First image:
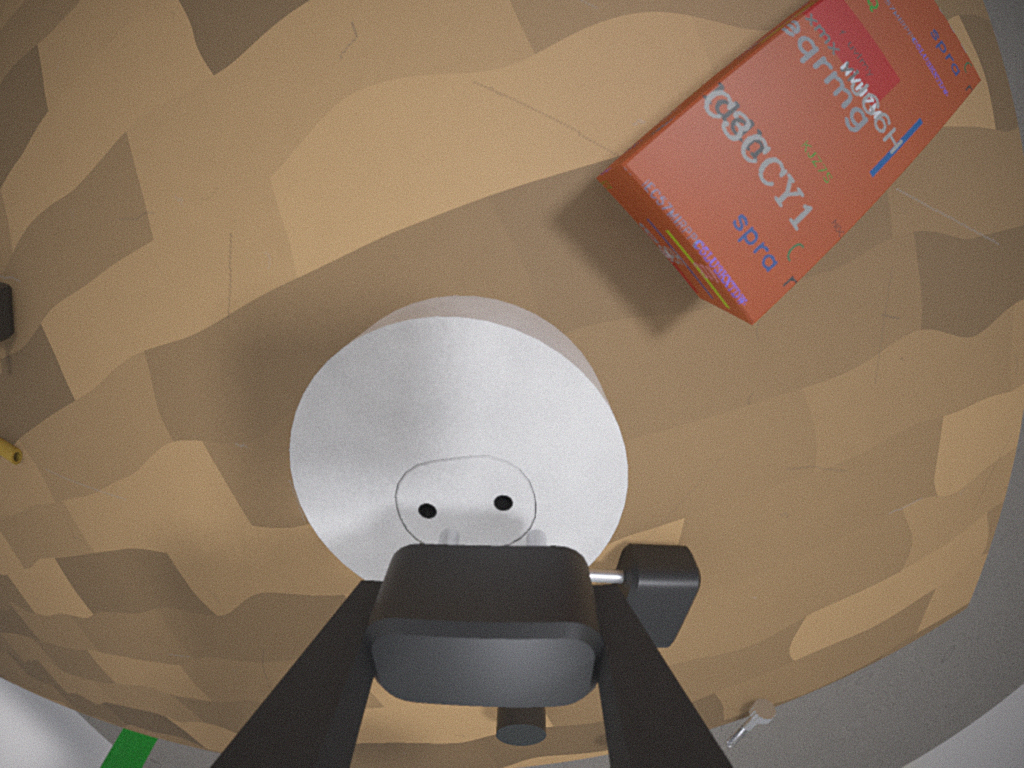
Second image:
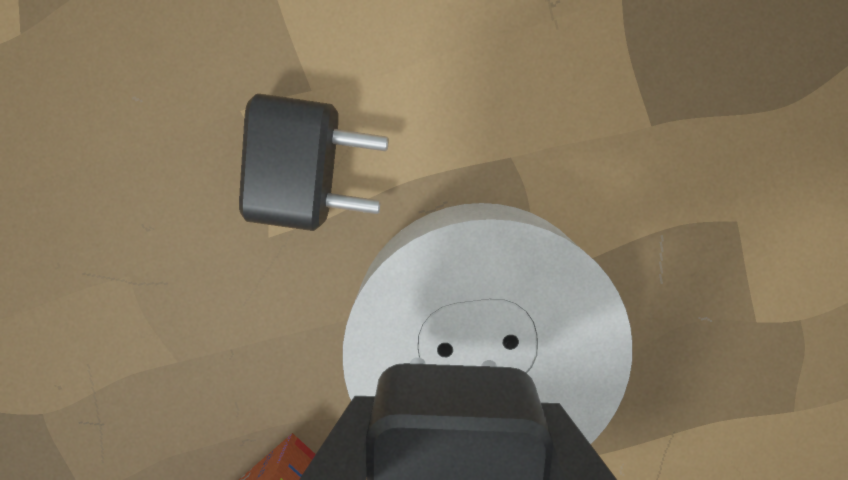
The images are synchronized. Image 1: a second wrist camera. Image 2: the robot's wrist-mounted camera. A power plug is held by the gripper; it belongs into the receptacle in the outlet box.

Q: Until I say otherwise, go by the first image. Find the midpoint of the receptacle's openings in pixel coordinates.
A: (464,507)

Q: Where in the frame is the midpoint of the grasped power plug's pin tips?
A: (493,536)

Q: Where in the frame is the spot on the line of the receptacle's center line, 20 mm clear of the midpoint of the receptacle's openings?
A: (454,560)

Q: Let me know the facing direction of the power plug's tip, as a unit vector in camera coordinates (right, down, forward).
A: [0.01, -0.29, 0.96]

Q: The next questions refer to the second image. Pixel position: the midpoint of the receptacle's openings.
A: (477,346)

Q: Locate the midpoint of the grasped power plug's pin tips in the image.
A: (453,364)

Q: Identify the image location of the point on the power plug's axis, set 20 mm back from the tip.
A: (455,409)

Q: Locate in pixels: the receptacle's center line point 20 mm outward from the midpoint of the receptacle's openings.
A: (484,379)

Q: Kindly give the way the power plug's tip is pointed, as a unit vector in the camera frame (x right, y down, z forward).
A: [0.03, -0.29, 0.96]

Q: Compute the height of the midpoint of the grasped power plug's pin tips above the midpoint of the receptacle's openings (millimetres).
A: 11.6

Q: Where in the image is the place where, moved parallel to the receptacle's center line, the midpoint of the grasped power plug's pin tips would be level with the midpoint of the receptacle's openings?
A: (451,346)

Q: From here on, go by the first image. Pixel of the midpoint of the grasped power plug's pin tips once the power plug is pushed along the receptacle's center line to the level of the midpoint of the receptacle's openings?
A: (495,506)

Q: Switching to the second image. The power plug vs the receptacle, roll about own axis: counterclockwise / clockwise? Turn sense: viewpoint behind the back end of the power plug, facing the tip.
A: clockwise

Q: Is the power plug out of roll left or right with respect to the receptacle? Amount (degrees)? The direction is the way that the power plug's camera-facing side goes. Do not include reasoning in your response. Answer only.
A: 9° right

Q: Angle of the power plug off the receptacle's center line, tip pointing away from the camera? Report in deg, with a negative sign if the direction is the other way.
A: -3

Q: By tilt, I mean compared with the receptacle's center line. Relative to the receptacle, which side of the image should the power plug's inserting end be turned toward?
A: Left

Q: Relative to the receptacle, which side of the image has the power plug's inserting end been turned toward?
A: Right
